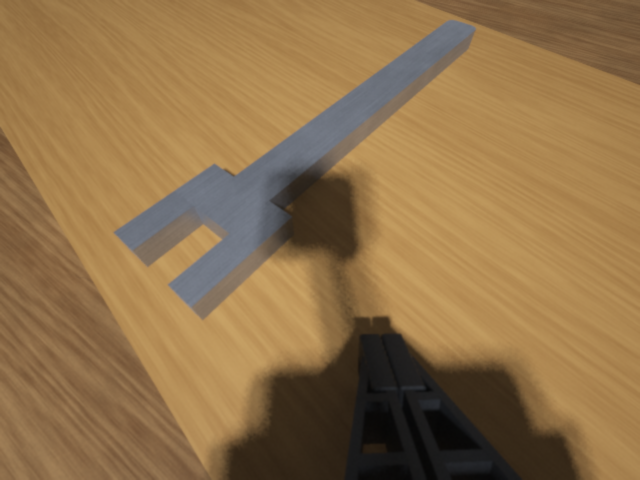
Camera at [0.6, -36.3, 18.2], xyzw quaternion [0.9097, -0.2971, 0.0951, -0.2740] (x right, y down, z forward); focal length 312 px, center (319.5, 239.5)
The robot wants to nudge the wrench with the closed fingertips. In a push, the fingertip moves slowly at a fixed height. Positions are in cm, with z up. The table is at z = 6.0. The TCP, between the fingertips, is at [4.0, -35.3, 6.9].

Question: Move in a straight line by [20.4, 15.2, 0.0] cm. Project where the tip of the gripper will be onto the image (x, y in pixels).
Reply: [440, 34]

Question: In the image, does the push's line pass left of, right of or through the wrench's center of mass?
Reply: Right of it

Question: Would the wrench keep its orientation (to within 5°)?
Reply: No
